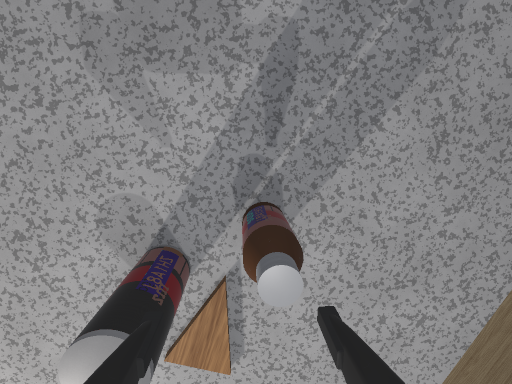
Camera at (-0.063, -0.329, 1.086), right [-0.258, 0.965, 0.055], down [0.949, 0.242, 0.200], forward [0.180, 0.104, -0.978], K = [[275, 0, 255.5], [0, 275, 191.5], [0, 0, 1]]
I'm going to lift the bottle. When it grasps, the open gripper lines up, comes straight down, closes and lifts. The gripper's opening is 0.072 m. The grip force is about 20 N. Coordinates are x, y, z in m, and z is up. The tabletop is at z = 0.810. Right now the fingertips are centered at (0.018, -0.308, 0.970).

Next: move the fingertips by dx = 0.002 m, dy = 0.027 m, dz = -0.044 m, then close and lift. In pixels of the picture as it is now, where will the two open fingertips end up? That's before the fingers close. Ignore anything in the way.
(224, 284) and (336, 281)

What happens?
It's held firmly, and lifts cleanly.

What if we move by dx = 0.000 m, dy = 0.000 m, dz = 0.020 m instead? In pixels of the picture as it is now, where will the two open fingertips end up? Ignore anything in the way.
(150, 352) and (330, 345)

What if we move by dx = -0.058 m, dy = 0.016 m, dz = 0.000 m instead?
(227, 211) and (388, 209)

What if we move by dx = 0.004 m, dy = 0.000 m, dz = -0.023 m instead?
(174, 297) and (303, 293)
